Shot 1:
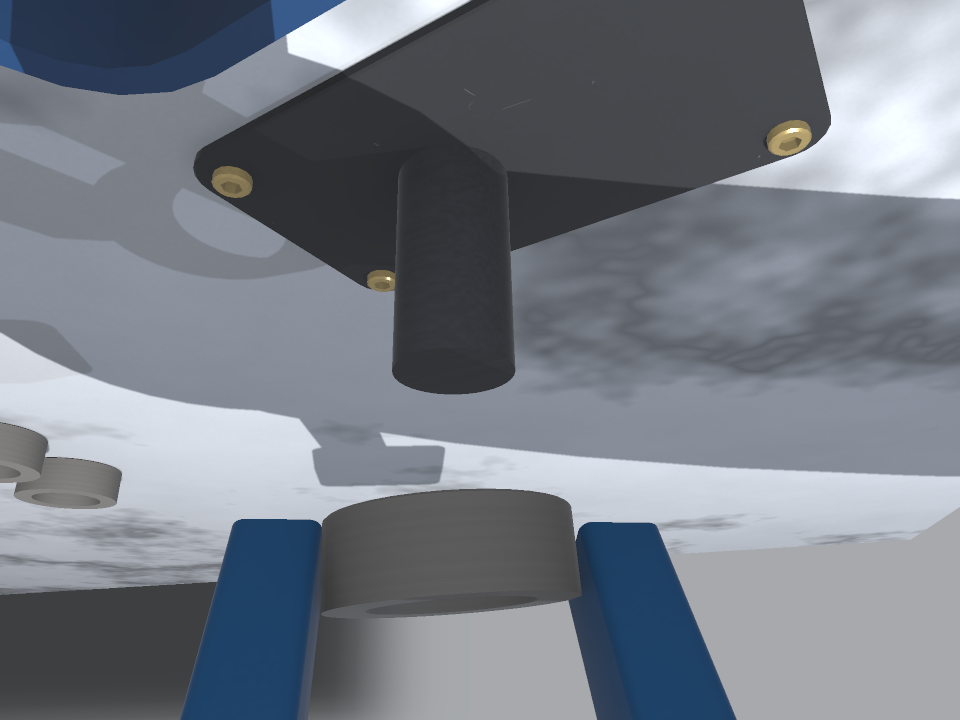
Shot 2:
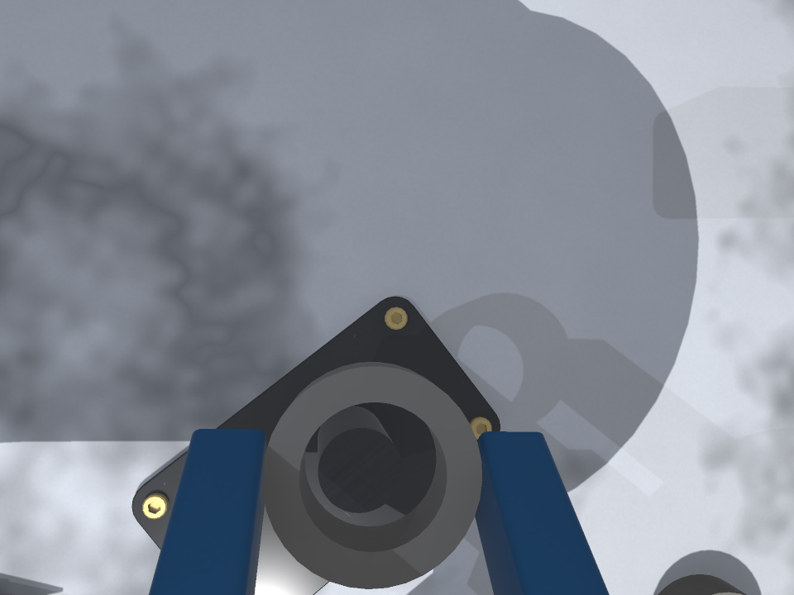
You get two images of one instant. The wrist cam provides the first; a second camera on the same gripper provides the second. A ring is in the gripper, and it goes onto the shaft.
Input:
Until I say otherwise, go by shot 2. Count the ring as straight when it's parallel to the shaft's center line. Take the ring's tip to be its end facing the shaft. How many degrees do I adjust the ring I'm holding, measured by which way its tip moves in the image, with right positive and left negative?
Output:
-3°
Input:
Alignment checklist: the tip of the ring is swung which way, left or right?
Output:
right
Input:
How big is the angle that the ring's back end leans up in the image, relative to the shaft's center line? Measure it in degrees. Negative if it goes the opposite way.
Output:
0
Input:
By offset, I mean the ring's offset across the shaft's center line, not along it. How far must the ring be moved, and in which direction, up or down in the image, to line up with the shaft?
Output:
5.9 mm down
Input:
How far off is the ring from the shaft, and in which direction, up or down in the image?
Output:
5.9 mm up
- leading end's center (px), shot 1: x=447, y=516
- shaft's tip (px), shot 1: x=453, y=372
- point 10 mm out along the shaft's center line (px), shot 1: x=454, y=447
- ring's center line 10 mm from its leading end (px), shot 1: x=452, y=599
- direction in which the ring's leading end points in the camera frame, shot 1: [-0.07, -0.92, 0.39]
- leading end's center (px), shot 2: x=371, y=459
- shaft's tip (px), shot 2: x=360, y=470
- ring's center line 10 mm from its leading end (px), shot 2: x=373, y=475
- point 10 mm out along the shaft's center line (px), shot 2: x=364, y=484
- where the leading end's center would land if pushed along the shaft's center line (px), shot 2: x=362, y=438
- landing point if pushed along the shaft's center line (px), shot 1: x=447, y=389
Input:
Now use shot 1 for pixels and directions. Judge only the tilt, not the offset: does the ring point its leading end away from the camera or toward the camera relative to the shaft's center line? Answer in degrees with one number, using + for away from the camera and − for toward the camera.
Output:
0
